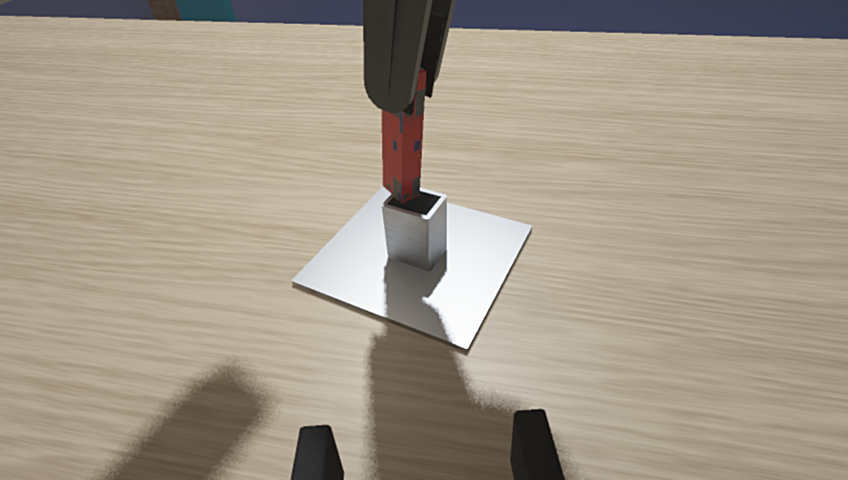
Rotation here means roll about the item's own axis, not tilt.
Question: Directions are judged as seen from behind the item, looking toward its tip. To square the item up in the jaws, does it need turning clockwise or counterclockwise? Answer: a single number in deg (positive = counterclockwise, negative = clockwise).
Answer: 26

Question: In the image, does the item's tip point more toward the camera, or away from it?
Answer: away

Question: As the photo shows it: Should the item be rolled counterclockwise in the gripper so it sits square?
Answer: yes
